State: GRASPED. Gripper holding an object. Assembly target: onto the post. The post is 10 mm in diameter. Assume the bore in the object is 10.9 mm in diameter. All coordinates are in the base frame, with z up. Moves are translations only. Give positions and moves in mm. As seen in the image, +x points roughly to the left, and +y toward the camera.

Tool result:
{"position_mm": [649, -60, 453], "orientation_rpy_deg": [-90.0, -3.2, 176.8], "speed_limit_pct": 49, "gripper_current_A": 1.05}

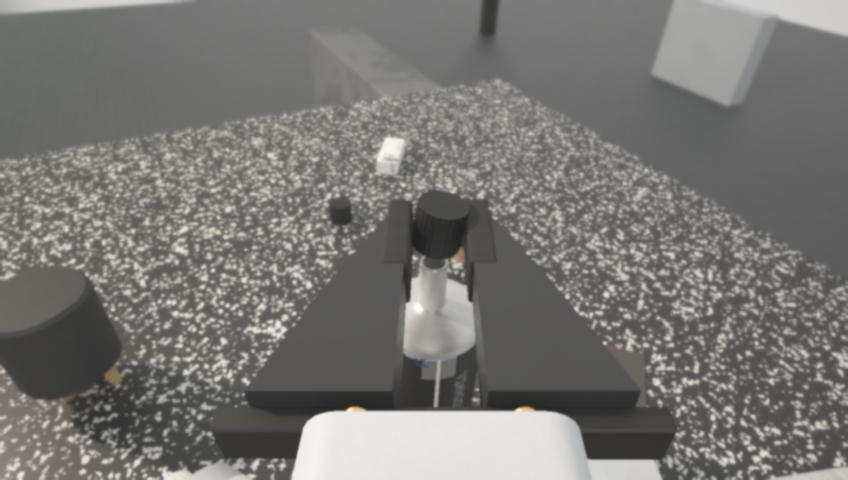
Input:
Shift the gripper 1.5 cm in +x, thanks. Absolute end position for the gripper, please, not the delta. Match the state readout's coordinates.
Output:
[664, -60, 453]
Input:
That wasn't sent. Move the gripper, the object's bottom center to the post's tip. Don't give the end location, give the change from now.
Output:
[0, -2, -9]
